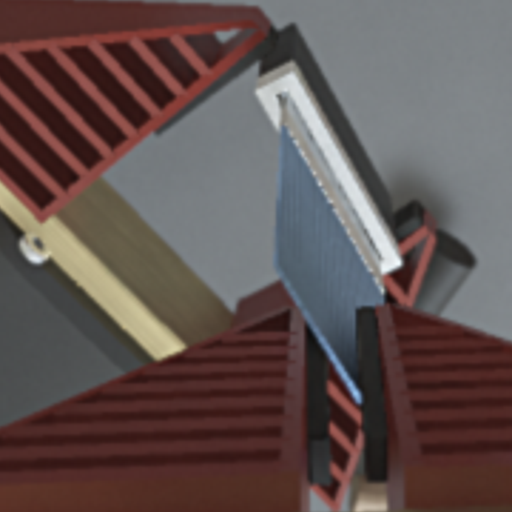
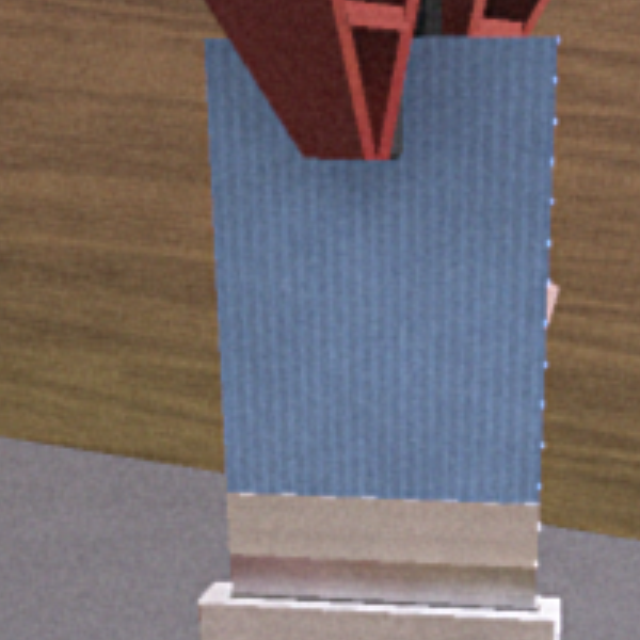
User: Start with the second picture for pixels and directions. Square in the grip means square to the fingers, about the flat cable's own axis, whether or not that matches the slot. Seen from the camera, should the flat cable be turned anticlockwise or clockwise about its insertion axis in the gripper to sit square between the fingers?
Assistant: Clockwise
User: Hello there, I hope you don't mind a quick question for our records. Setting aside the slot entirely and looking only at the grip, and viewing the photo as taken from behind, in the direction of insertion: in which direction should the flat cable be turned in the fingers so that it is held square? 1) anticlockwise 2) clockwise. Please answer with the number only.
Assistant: 2
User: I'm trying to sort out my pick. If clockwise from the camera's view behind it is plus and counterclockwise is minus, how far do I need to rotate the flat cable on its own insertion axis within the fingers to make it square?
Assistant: 26.2°
